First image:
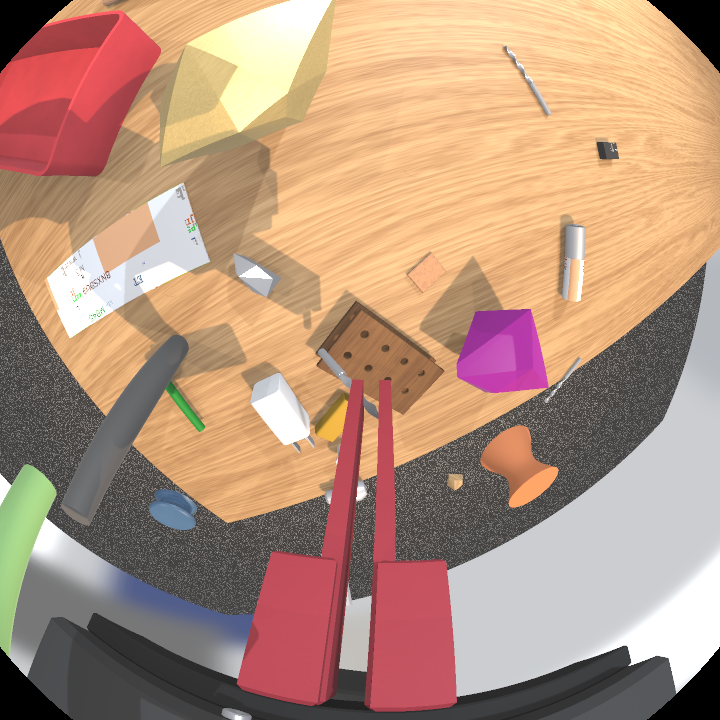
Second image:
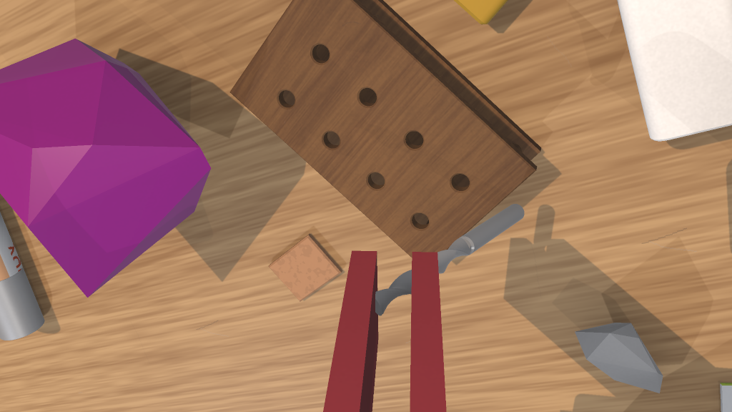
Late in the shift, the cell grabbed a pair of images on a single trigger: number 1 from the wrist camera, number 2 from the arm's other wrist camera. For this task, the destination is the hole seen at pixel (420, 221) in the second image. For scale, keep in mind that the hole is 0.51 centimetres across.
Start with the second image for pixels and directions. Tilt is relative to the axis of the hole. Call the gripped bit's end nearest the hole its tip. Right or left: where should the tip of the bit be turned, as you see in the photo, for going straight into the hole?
left

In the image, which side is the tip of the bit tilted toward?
Right

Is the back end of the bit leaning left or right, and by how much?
Left, 19°

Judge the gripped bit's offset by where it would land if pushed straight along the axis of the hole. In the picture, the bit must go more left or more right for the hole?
More left

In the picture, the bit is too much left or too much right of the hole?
Too much right

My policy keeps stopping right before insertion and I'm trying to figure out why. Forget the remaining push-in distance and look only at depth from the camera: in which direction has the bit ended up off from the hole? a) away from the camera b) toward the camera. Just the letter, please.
b
